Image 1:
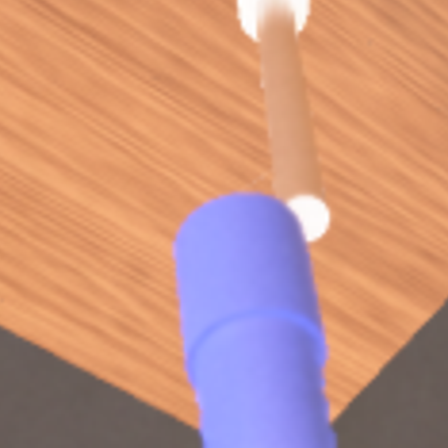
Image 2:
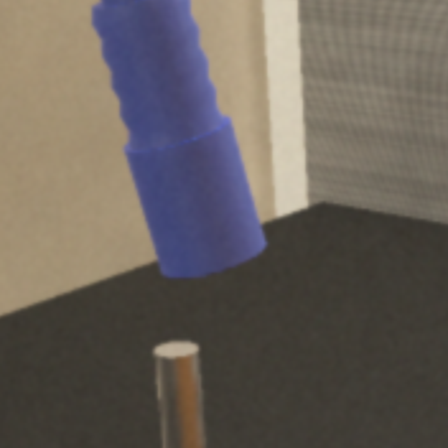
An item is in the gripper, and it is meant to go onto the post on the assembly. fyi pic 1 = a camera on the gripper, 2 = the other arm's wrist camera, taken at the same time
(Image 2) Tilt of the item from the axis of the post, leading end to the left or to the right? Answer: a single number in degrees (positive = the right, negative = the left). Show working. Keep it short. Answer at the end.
Leading end at (214, 259)
30 mm back along its center line: (153, 54)
If it were straight, that would be at (198, 47)
The difference has a component of 44.5 px to the left
At about 7.29 px/mm, that's 44.5 / 7.29 = 6.1 mm
Its tail end leans asin(6.1 / 30) = 12° that way, so its leading end points to the right
Final answer: 12

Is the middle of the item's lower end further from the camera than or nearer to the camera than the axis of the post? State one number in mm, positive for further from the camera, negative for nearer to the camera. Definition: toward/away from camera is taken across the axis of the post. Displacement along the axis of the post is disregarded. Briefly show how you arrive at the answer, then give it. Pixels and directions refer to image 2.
Image 2: leading end at (214, 259), post at (176, 349)
Image 1: leading end at (239, 245), post at (303, 219)
Let g be the gap along the axis, d the offset away from image 2's camera, and s the offset to the right in image 2
s ≈ 6.5 mm
In image 2 it looks 12.6 mm out along the axis: 0.94 g + 0.33 d = 12.6
In image 1 it looks -7.8 mm across the axis (right is positive): -0.96 d - 0.27 s = -7.8
Solving: g = 11.2 mm, d = 6.3 mm
Final answer: 6.3

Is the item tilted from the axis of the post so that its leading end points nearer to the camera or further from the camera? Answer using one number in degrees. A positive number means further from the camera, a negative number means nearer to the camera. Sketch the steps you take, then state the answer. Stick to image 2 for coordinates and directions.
If it were straight, the item would be seen about 73° from end-on
It's seen about 75° from end-on
Its tail end leans 75 - 73 = 2° further from the camera, so its leading end points nearer to the camera
Final answer: -2
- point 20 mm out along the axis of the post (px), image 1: (316, 308)
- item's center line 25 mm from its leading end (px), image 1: (262, 404)
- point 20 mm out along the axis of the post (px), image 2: (164, 213)
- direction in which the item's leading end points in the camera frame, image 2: [0.24, 0.87, 0.42]
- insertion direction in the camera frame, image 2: [0.04, 0.90, 0.44]
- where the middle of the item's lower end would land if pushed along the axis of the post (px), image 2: (219, 331)
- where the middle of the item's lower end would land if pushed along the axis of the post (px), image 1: (236, 198)
